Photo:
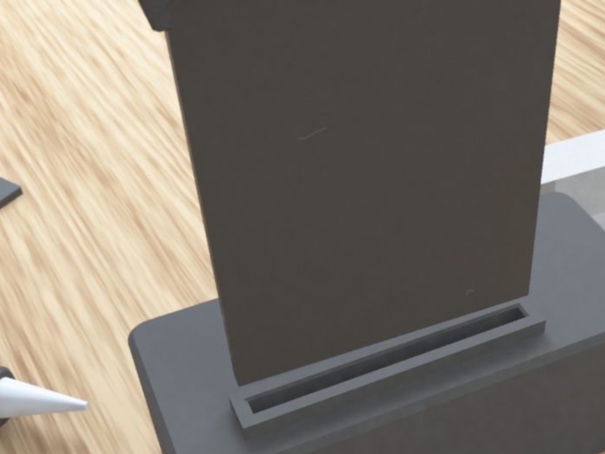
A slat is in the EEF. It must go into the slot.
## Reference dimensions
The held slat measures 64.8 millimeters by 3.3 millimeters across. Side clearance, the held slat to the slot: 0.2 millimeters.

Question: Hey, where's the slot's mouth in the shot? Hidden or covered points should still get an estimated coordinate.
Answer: (391, 356)
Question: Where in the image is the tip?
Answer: (386, 334)
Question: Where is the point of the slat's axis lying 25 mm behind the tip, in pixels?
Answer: (383, 242)
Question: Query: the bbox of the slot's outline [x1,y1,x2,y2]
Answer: [247, 305, 526, 412]
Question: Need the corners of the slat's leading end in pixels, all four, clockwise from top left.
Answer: (234, 376), (520, 286), (528, 295), (238, 387)
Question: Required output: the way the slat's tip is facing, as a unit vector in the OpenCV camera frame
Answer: [0.04, 0.71, 0.70]
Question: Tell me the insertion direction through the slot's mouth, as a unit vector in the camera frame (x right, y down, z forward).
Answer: [0.04, 0.71, 0.70]
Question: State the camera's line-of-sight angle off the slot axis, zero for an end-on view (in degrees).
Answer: 43
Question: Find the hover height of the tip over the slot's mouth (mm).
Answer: 10.1
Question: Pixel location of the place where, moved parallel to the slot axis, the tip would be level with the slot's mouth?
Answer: (387, 367)
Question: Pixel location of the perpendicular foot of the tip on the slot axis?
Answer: (390, 323)
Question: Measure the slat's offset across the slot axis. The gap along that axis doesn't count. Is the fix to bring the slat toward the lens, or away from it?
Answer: Away from the lens, 3.2 mm.
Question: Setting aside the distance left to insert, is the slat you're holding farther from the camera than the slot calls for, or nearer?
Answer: Nearer
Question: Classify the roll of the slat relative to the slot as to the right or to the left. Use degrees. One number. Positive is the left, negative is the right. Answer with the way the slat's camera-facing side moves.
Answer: 2
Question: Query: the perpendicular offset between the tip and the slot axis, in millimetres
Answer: 3.3
